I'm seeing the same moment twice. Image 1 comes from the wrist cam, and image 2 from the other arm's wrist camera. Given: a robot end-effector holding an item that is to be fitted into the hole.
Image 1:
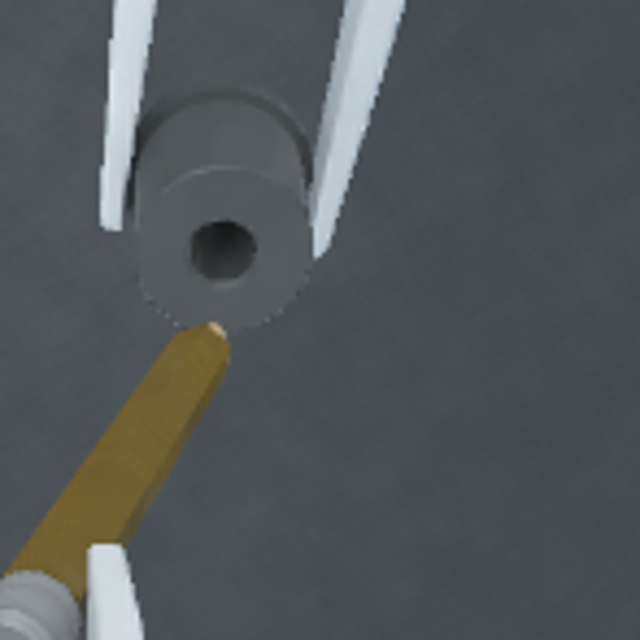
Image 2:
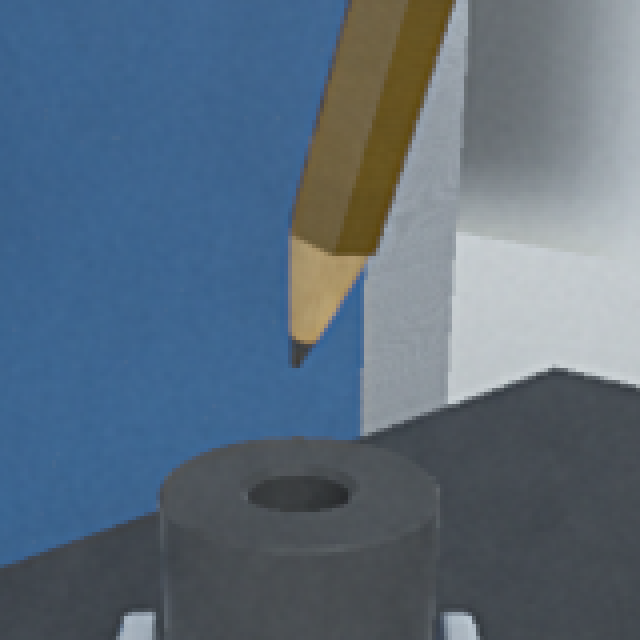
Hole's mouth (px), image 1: [223, 253]
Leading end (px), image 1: [218, 326]
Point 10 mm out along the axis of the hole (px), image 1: [225, 289]
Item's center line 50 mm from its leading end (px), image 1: [123, 475]
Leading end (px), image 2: [294, 366]
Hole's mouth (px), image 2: [299, 487]
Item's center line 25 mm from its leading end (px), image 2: [384, 56]
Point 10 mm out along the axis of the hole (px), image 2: [300, 369]
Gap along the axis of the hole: 8.2 mm
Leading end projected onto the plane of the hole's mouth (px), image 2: [294, 459]
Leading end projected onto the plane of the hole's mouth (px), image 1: [216, 297]

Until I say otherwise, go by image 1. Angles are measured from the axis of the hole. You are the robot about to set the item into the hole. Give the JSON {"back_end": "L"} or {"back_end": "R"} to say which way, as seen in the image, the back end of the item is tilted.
{"back_end": "L"}

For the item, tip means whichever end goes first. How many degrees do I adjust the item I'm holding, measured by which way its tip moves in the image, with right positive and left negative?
-12°

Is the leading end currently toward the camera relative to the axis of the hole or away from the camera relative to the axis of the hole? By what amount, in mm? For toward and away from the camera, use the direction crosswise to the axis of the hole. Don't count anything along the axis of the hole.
Away, 6.0 mm

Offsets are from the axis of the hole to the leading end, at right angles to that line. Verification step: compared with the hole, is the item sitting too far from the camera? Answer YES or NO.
YES

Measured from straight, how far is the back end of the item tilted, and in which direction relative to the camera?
12°, toward the camera

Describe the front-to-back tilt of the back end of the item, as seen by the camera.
Leaning toward the camera

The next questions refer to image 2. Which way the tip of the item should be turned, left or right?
It should be turned to the right.

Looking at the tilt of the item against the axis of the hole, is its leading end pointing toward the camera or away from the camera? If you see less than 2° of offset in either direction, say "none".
Away
